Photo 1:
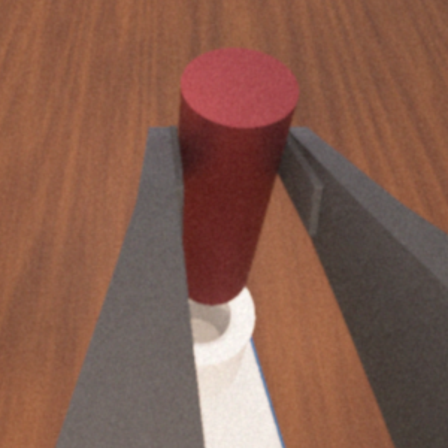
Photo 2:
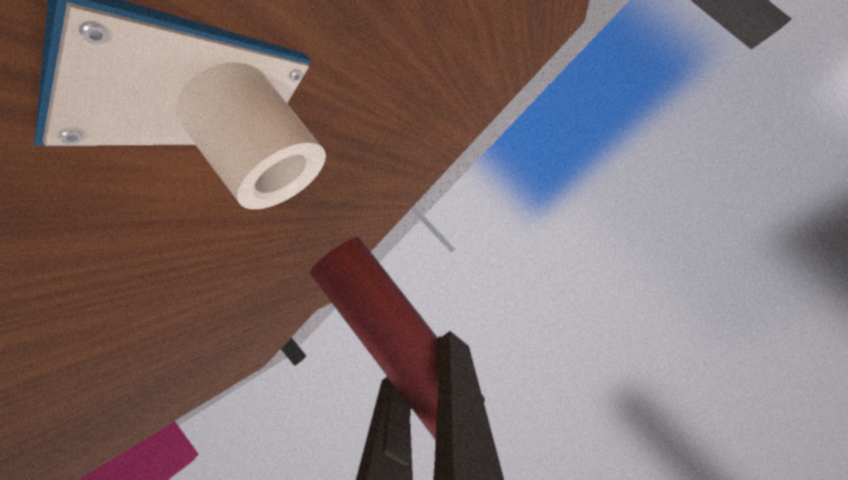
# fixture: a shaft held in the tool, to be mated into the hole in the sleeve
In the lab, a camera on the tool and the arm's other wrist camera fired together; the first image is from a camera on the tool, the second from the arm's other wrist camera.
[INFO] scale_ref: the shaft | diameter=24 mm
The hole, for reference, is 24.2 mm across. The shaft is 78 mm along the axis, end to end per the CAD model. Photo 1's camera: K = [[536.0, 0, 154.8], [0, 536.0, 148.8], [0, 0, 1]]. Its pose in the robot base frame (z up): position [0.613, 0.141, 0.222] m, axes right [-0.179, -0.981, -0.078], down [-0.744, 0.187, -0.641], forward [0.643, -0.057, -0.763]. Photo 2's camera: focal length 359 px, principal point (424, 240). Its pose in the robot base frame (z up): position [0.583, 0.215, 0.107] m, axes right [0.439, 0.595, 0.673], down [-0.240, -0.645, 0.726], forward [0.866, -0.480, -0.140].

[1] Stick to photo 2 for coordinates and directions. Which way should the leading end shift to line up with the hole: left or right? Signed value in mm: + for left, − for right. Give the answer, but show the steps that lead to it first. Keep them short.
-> Leading end at (335, 256), hole at (284, 177)
Gap along the axis ≈ 41.1 mm
Pushed straight in, it lands at (275, 177)
Its miss has a component of 7.2 px left
Scale that way ≈ 2.47 px/mm
Offset = 7.2 / 2.47 = 2.9 mm
=> -2.9
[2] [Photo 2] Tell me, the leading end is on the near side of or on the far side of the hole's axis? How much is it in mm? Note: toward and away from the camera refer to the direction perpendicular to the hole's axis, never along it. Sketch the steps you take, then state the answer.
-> Photo 2: leading end at (335, 256), hole at (284, 177)
Photo 1: leading end at (209, 269), hole at (199, 310)
Let g be the gap along the axis, d the offset away from photo 2's camera, and s the offset to the right in photo 2
s ≈ -2.9 mm
In photo 2 it looks 35.0 mm out along the axis: 0.9 g + 0.44 d = 35.0
In photo 1 it looks 12.5 mm out along the axis: 0.42 g + 0.85 d + 0.31 s = 12.5
Solving: g = 41.1 mm, d = -4.6 mm
=> 4.6 mm to the near side
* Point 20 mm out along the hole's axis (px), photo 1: (203, 285)
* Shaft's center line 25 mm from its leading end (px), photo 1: (216, 226)
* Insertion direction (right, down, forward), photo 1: [0.00, 0.65, 0.76]
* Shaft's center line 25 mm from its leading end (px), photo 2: (374, 306)
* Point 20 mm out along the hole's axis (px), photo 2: (312, 214)
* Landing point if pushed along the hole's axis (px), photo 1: (201, 323)
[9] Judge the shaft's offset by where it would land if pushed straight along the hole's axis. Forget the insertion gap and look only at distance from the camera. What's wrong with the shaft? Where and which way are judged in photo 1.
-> Too close to the camera.
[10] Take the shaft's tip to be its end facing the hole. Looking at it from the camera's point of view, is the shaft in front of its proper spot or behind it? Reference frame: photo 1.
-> front
